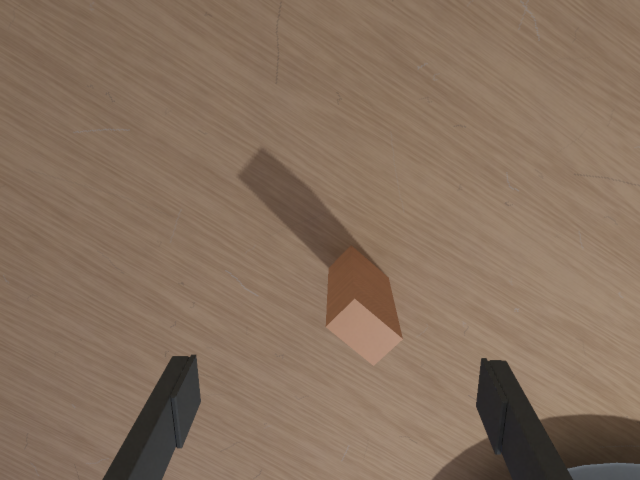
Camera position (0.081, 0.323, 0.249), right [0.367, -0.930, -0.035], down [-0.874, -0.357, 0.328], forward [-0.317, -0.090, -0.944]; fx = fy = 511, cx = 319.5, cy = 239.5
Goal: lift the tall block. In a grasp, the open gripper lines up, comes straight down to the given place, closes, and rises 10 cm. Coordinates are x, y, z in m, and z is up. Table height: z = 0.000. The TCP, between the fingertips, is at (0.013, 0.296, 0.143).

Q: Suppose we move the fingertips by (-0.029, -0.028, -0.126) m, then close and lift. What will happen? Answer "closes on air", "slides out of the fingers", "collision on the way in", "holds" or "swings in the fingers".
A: holds

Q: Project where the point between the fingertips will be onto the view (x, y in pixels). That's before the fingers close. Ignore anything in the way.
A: (368, 296)

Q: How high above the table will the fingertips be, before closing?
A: 0.017 m
